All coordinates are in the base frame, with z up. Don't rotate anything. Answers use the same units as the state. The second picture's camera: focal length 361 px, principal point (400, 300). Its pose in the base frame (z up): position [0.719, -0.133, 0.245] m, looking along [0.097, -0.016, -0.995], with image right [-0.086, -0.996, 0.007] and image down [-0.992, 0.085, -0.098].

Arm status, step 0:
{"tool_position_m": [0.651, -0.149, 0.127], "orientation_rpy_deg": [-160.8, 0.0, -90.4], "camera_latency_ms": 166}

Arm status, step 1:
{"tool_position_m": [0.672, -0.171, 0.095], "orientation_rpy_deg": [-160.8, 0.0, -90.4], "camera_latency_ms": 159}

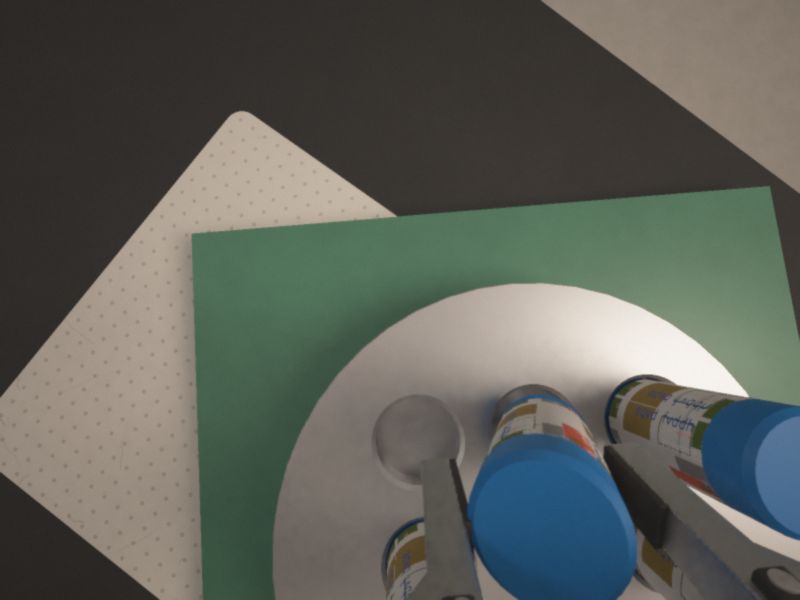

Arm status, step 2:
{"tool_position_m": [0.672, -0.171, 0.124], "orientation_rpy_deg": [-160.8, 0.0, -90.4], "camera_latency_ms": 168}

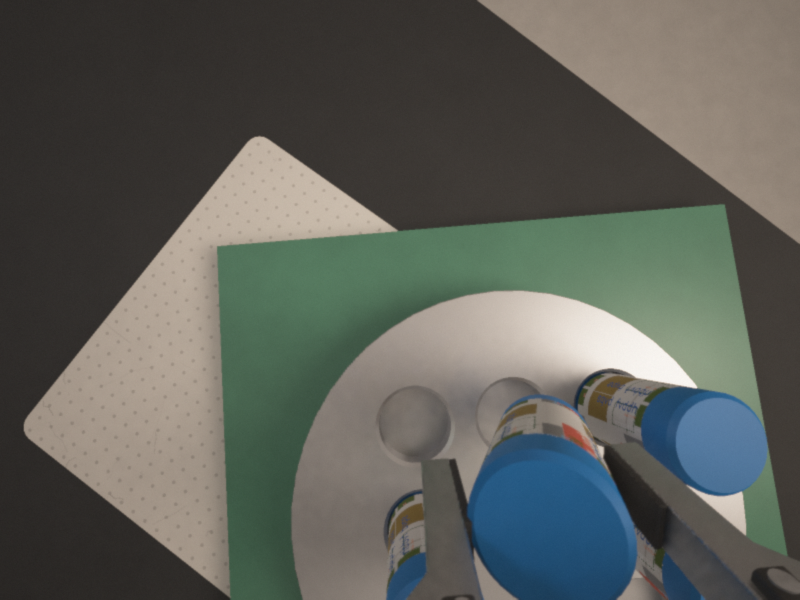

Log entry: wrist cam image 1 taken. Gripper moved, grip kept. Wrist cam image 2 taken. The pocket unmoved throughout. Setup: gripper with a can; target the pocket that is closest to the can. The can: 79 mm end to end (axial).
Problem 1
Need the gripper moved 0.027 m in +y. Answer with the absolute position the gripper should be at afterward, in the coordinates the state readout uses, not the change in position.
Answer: [0.672, -0.144, 0.124]
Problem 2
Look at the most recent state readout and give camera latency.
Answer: 168 ms
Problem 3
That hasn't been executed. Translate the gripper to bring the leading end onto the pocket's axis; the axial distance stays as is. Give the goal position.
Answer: [0.672, -0.171, 0.124]
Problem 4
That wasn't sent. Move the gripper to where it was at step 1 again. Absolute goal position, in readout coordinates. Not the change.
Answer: [0.672, -0.171, 0.095]
